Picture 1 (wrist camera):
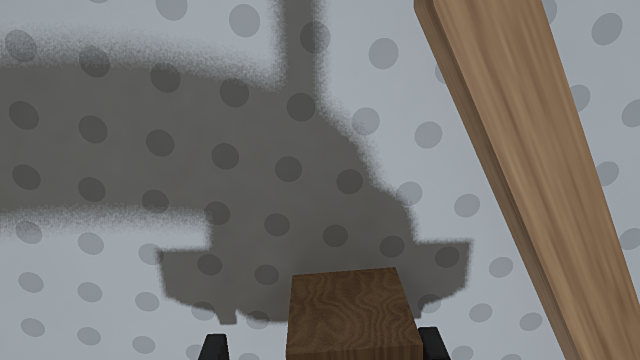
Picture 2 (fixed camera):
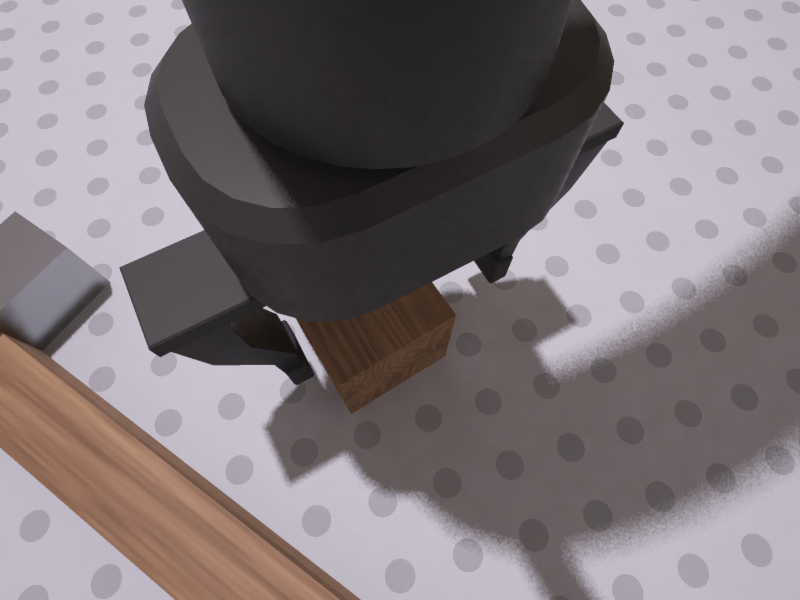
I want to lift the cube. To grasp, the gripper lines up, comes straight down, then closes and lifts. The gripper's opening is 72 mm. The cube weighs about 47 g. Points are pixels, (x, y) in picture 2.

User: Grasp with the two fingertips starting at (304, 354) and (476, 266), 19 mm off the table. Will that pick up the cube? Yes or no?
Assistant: Yes
